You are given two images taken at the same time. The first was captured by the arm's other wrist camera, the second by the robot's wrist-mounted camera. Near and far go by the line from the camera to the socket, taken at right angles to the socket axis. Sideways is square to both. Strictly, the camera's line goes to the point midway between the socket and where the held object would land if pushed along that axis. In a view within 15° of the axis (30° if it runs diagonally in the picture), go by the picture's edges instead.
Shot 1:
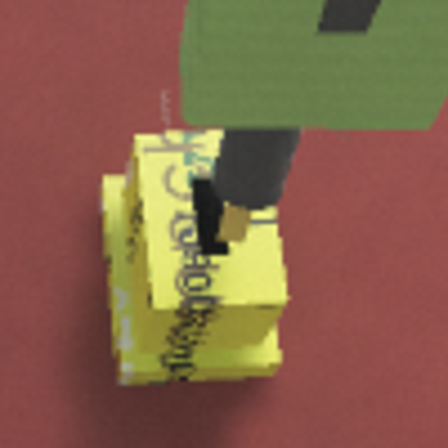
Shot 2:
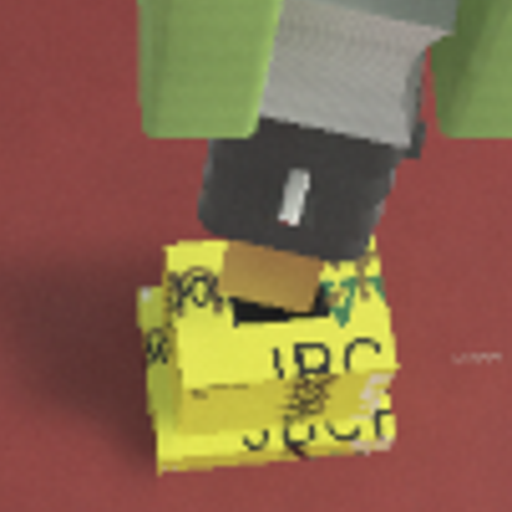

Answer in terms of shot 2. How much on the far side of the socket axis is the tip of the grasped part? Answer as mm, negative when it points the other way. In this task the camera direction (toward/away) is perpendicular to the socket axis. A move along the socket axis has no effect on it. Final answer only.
-2.2
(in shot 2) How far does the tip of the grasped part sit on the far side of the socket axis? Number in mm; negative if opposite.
-2.2
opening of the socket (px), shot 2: x=279, y=305
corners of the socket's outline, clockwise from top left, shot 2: x=231, y=294, x=323, y=285, x=328, y=315, x=235, y=324
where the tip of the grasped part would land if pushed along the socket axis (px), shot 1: x=226, y=235
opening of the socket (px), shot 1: x=210, y=216
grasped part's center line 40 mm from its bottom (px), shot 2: x=328, y=57
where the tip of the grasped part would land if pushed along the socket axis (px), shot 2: x=257, y=322
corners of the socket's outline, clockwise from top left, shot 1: x=191, y=179, x=219, y=177, x=229, y=253, x=200, y=255
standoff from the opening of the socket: 8.4 mm
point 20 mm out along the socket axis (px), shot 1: x=240, y=138
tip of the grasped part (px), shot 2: x=265, y=290
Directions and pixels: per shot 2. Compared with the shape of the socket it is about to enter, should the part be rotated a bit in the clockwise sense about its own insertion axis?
No
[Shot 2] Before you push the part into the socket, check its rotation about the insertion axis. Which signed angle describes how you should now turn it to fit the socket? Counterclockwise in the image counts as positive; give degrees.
+19°
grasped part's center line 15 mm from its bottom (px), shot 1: x=257, y=141
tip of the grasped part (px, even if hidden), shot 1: x=239, y=206
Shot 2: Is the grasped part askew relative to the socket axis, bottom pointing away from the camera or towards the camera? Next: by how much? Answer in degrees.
towards, 3°
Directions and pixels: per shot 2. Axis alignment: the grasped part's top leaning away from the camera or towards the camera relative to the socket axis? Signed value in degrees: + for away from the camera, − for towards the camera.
3
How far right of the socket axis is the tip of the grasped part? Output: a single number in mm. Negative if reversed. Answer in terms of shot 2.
-1.6
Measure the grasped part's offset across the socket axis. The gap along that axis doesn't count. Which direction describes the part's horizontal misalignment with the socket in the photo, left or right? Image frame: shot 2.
Left
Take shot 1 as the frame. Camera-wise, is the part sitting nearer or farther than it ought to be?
nearer
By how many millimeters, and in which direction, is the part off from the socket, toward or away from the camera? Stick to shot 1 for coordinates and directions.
1.4 mm toward the camera
